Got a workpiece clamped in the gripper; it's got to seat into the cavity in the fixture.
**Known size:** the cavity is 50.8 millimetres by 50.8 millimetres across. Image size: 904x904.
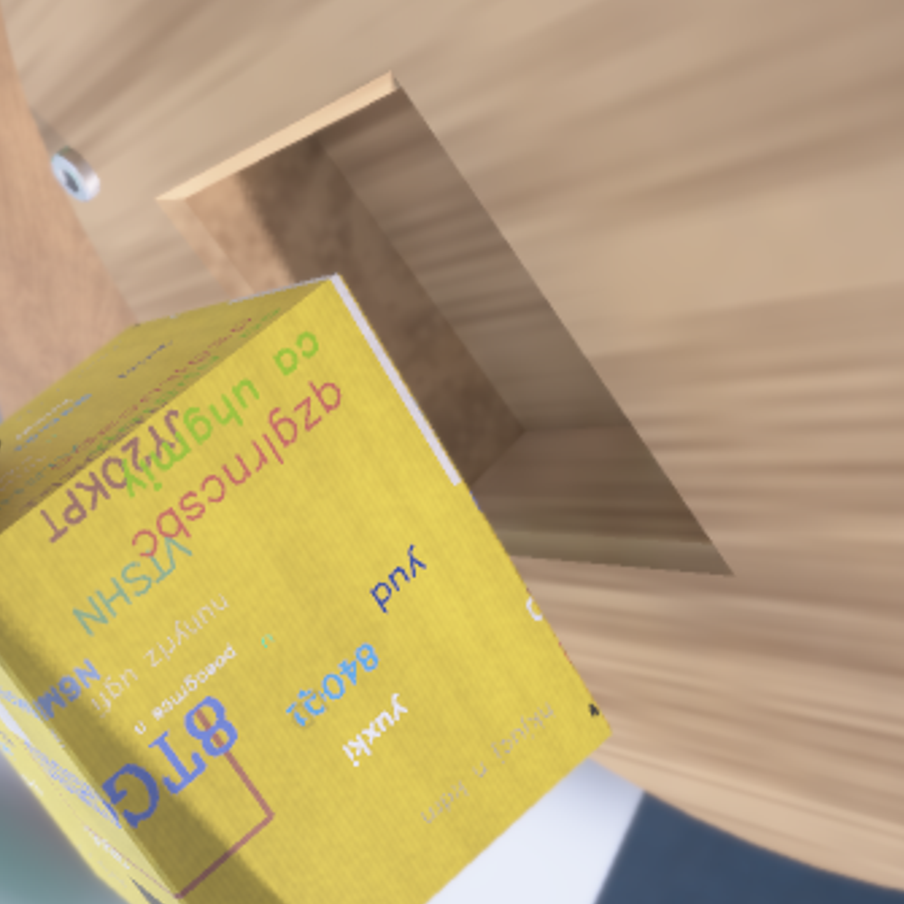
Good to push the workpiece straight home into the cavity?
No. Swing the workpiece's tail end 5° toward the bottom of the picture, pivoting on its leading end. Shift the workpiece 5.8 mm toward the top of the picture and 2.0 mm further from the camera. Then guide it straight in.
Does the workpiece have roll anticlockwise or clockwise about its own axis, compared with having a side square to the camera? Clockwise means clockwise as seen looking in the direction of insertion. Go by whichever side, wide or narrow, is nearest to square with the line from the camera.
Clockwise
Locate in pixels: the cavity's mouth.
(409, 364)
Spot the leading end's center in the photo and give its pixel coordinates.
(347, 505)
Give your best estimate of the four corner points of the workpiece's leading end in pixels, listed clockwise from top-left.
(132, 323), (341, 269), (615, 731), (352, 658)
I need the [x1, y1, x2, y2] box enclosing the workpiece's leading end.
[132, 269, 615, 731]
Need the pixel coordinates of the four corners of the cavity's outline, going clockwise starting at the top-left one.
(171, 210), (392, 98), (708, 559), (420, 536)
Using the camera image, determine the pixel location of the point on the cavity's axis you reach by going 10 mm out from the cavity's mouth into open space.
(343, 428)
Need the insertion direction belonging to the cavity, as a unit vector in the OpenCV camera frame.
[0.71, -0.69, 0.17]
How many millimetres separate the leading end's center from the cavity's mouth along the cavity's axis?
16.1 mm
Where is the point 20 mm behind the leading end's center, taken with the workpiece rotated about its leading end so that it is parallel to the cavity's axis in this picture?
(208, 642)
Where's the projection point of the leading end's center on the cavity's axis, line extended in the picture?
(302, 468)
